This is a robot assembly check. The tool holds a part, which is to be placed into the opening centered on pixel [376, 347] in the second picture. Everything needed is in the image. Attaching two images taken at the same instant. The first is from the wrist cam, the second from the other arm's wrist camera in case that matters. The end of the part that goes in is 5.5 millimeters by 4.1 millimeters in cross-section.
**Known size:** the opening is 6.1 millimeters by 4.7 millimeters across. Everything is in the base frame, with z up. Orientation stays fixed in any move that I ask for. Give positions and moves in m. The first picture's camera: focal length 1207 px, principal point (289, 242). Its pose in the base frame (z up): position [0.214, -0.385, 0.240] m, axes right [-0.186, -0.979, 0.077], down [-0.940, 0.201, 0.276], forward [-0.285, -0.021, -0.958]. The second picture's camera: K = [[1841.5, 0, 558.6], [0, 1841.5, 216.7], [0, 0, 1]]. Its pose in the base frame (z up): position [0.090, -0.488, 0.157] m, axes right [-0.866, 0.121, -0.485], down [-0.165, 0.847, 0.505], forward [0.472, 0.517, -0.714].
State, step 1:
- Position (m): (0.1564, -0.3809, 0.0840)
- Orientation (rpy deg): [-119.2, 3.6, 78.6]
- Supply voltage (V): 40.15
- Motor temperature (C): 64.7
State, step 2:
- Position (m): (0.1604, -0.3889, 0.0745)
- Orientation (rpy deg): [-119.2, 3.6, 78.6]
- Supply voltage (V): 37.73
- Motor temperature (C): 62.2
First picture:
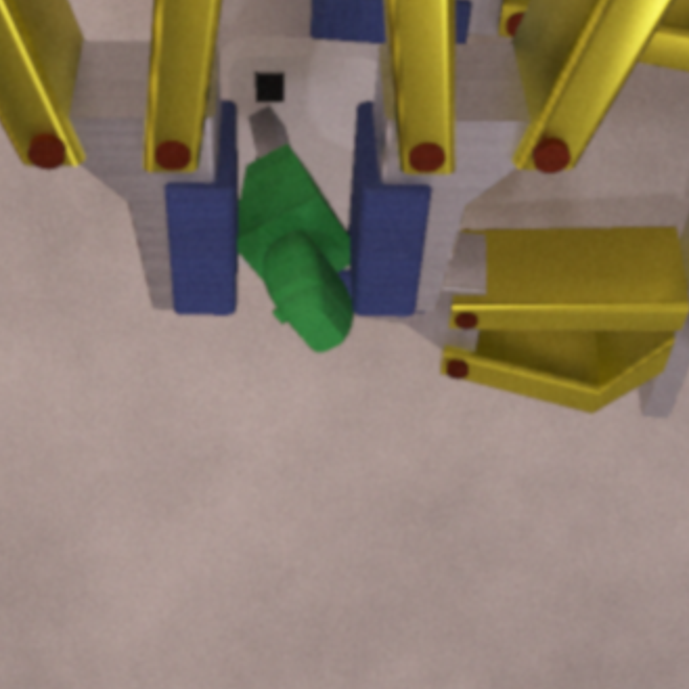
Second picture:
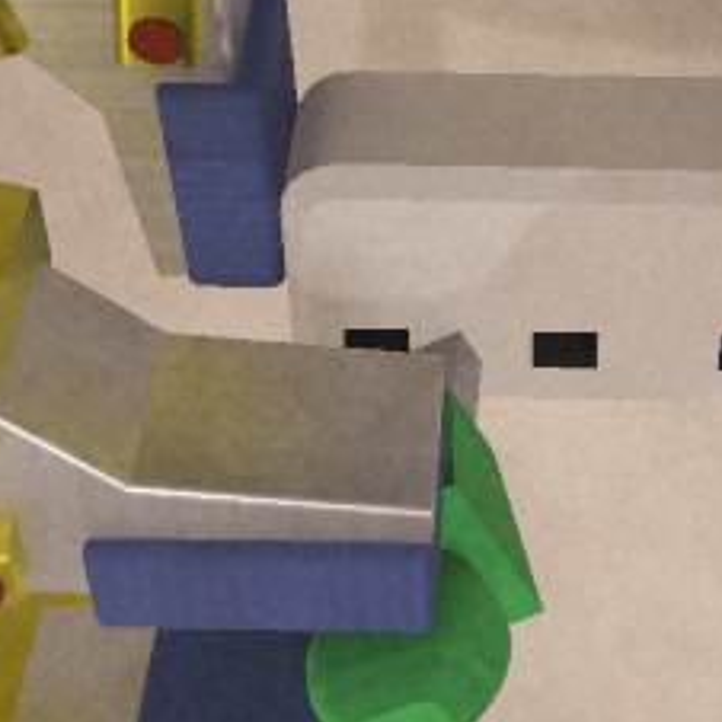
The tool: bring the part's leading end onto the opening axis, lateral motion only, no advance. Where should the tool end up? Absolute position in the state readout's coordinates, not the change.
(0.1658, -0.3902, 0.0776)
